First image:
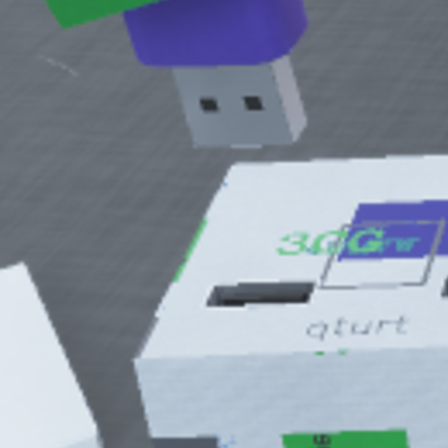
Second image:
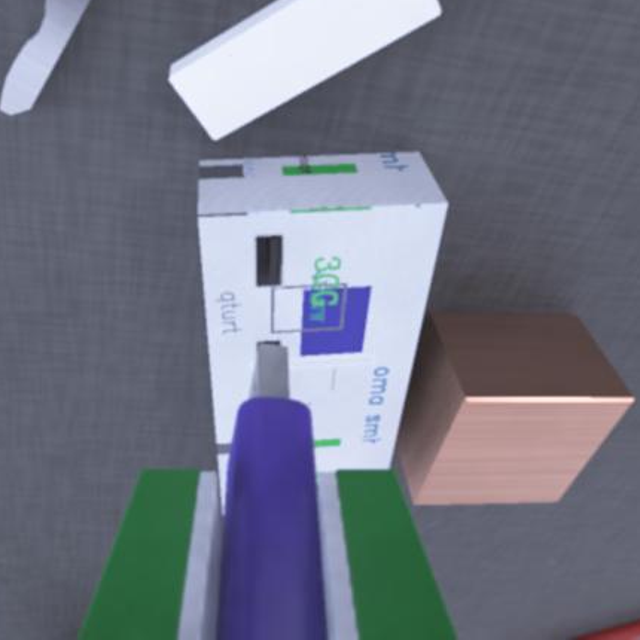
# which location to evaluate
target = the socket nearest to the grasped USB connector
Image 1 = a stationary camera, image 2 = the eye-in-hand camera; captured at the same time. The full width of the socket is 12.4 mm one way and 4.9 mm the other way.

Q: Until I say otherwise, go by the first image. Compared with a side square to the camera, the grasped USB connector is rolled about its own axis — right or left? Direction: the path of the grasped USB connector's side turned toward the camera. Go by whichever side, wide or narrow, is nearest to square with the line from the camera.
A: Left
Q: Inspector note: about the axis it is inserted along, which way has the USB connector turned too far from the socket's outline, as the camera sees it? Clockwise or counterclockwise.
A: clockwise
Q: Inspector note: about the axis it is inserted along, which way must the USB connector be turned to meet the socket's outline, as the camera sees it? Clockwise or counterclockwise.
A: counterclockwise
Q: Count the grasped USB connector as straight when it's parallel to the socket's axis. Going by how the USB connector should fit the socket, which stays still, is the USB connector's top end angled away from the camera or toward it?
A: The top end is angled 3 degrees toward the camera.
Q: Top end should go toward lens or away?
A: away
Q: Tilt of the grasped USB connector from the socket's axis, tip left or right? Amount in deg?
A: Right, 5°
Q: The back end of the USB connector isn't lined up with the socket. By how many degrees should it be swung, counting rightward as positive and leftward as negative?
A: +5°
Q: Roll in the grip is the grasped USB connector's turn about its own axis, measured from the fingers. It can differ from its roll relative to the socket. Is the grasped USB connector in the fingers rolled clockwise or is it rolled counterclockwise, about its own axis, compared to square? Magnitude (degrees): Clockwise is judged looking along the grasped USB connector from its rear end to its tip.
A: Clockwise, 9°
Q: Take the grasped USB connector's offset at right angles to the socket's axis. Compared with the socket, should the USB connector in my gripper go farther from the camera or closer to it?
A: It should go farther from the camera.
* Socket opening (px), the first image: (261, 294)
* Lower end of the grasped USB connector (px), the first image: (251, 135)
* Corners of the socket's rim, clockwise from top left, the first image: (214, 284), (317, 280), (308, 303), (203, 307)
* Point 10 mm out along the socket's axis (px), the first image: (246, 220)
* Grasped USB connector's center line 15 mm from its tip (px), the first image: (217, 20)
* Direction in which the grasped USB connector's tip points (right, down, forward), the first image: [0.15, 0.87, 0.47]
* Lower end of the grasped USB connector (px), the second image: (267, 371)
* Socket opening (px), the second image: (269, 261)
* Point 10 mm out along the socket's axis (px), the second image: (273, 300)
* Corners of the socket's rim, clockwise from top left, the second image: (255, 236), (283, 234), (281, 285), (256, 286)
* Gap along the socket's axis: 22 mm
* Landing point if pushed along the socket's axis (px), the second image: (258, 274)
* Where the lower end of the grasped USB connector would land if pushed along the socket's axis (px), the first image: (283, 302)
